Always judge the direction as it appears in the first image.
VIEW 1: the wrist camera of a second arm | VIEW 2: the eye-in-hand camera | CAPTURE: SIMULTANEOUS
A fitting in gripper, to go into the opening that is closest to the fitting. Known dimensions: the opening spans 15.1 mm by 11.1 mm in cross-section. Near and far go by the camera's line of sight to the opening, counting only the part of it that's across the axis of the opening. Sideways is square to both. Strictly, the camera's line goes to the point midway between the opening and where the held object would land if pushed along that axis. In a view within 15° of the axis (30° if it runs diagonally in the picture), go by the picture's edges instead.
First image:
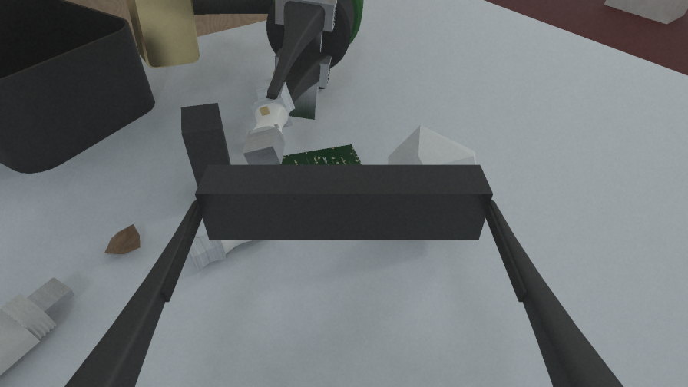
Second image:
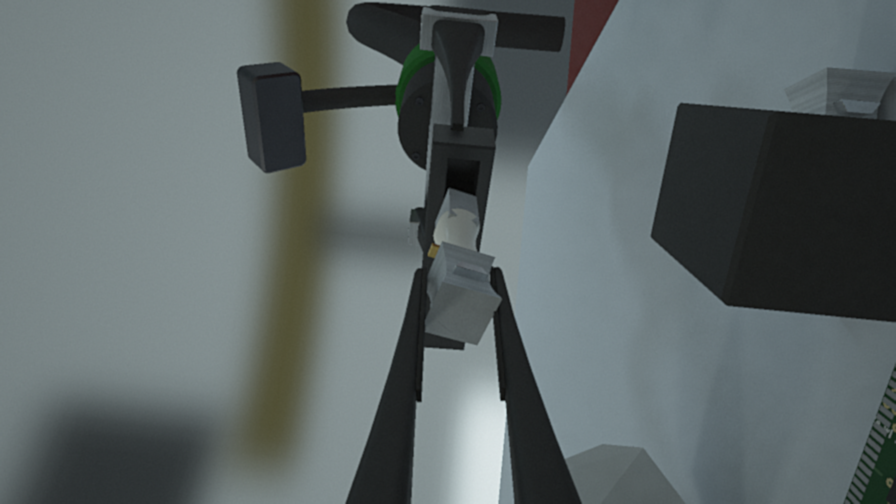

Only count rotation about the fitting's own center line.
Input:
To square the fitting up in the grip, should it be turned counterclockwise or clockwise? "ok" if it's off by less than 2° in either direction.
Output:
clockwise
